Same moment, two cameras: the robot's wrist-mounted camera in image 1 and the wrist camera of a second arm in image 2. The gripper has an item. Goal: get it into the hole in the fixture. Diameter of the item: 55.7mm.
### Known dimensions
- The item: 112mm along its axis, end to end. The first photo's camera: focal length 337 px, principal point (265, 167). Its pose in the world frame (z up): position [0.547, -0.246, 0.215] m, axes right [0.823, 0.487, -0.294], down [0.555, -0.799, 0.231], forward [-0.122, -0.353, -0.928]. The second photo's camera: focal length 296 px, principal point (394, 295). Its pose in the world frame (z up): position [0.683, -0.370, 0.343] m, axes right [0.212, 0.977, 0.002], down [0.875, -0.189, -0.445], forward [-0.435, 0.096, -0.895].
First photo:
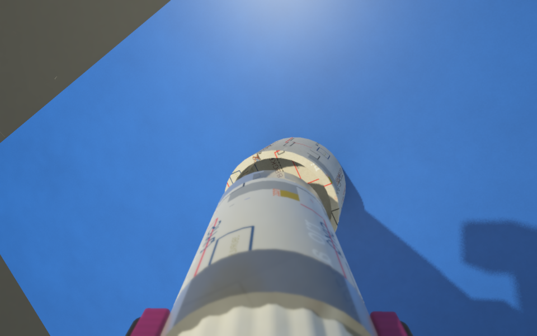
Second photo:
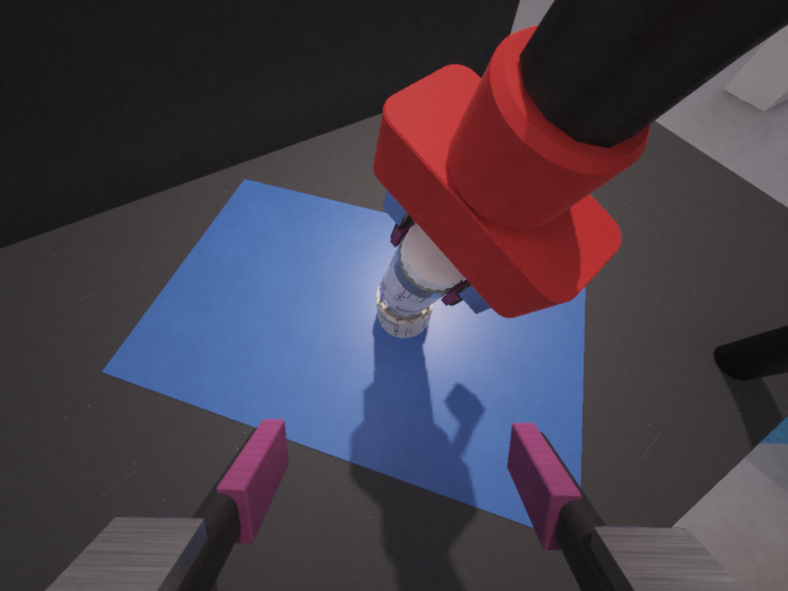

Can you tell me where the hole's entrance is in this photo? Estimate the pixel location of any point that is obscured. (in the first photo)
(278, 209)
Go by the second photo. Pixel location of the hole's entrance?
(405, 296)
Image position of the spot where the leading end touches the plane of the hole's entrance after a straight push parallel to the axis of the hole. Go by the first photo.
(278, 211)
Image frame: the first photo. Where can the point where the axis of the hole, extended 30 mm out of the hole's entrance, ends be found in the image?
(261, 231)
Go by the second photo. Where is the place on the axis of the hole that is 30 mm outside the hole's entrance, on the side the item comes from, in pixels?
(406, 283)
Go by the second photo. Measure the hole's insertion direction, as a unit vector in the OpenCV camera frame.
[0.00, 0.45, 0.90]
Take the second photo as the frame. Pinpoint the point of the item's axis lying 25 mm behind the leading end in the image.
(410, 284)
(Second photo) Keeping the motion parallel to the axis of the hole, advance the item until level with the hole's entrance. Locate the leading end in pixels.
(404, 297)
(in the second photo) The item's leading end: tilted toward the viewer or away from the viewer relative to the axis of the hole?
away
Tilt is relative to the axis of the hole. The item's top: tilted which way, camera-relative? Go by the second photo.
Toward the camera.
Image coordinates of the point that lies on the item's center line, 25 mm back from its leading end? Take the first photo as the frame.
(270, 245)
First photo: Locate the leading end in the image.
(270, 222)
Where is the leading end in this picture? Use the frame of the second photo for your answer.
(405, 290)
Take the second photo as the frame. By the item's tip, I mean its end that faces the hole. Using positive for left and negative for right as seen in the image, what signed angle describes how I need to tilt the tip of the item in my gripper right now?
-11.7°
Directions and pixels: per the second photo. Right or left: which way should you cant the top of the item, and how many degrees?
Left, 11.7 degrees
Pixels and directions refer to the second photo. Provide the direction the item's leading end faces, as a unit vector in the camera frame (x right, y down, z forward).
[-0.19, 0.24, 0.95]
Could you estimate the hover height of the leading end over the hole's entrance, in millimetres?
16
